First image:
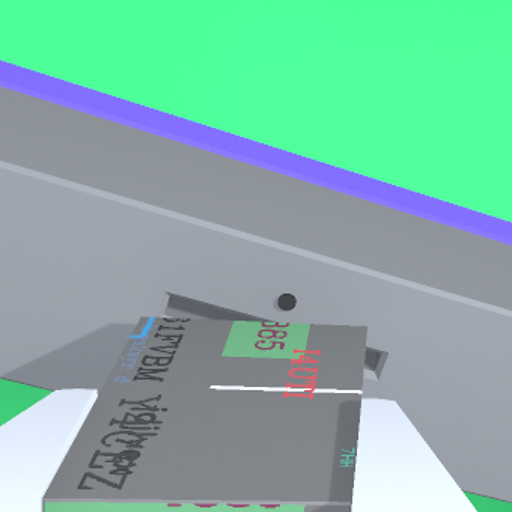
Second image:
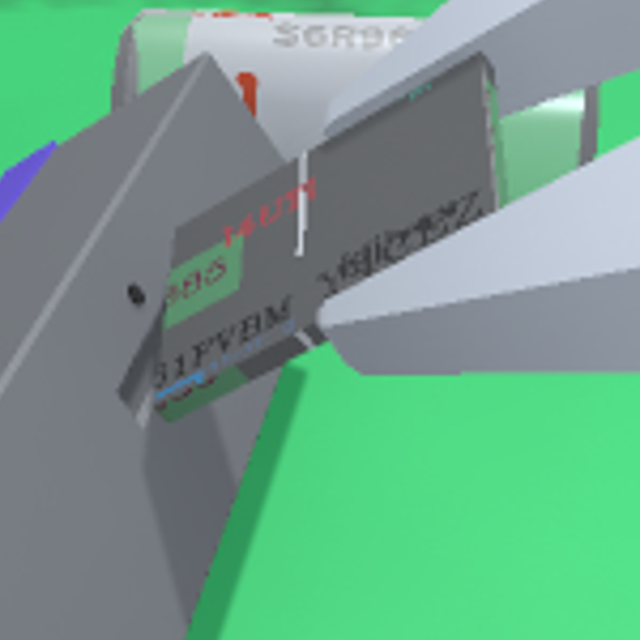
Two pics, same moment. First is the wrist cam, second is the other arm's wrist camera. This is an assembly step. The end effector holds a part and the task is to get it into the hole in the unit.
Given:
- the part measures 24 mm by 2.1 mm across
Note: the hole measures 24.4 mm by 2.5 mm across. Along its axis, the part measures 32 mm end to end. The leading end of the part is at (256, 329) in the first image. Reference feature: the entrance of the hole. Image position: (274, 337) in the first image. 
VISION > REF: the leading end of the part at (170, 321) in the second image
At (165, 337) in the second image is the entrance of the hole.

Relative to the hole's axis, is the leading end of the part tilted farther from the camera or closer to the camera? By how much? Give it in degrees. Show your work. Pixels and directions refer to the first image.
Leading end at (256, 329)
30 mm back along its center line: (205, 497)
If it were straight, that would be at (205, 497)
The difference has a component of 0.0 px farther from the camera
At about 10.43 px/mm, that's 0.0 / 10.43 = 0.0 mm
Its tail end leans asin(0.0 / 30) = 0° that way
So: 0 degrees
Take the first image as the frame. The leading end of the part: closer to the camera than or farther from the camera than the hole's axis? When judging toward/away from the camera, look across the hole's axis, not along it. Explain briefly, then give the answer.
The first image: leading end at (256, 329), hole at (274, 337)
The second image: leading end at (170, 321), hole at (165, 337)
Let g be the gap along the axis, d the offset away from the first image's camera, and s the offset to the right in the first image
s ≈ -2.1 mm
In the first image it looks -0.5 mm out along the axis: 0.48 g + 0.88 d + 0.02 s = -0.5
In the second image it looks 1.0 mm out along the axis: 0.9 g + 0.15 d + 0.41 s = 1.0
Solving: g = 2.4 mm, d = -1.8 mm
So: Closer
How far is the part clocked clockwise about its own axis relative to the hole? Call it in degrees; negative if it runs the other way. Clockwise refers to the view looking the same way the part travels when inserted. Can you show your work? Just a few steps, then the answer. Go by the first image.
Across its leading end, its midline runs from (141, 324) to (366, 334)
Matched to the hole, that would run from (145, 299) to (361, 357)
So it's rolled about 15° counterclockwise
So: -15
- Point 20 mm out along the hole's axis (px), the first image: (248, 436)
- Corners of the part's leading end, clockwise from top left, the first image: (141, 315), (367, 325), (366, 342), (141, 333)
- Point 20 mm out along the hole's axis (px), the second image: (356, 232)
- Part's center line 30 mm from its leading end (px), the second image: (474, 153)
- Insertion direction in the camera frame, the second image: [-0.78, 0.42, 0.47]
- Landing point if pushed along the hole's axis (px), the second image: (148, 334)
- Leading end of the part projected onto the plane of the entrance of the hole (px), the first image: (259, 319)
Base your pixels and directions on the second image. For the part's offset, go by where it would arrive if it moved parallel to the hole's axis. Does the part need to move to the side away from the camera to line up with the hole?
Yes
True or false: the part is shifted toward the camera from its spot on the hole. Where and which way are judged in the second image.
True
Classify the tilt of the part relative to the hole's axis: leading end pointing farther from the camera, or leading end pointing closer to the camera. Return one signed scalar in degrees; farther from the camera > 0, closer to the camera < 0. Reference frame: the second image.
0
